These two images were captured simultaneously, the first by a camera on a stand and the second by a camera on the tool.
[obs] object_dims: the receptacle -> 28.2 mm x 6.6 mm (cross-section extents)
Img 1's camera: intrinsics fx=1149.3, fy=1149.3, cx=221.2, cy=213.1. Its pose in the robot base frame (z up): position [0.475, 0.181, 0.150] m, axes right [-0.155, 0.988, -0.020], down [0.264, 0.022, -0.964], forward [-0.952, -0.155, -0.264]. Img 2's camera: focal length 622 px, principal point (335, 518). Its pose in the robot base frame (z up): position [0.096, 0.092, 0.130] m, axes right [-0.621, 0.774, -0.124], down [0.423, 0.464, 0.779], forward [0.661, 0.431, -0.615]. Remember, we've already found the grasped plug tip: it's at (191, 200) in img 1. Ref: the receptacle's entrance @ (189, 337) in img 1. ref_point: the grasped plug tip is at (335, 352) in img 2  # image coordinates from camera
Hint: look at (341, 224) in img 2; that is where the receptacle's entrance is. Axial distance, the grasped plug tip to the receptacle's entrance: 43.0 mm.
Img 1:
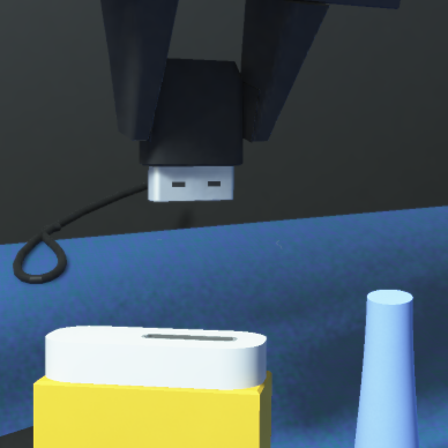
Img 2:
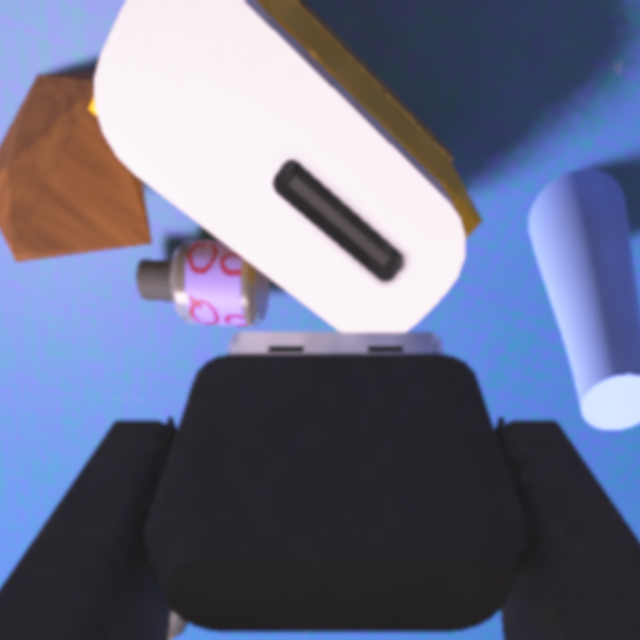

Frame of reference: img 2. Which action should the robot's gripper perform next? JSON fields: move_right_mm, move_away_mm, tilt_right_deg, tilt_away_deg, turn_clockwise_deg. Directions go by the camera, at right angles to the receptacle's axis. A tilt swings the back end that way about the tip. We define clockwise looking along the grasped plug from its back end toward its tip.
{"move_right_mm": 1.2, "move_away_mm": -2.7, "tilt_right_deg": 0, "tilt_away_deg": 0, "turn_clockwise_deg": 39}
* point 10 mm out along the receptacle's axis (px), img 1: (189, 305)
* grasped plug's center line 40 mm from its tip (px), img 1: (192, 68)
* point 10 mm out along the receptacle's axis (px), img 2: (341, 244)
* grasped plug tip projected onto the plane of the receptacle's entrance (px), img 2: (335, 240)
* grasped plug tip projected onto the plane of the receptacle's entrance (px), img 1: (190, 339)
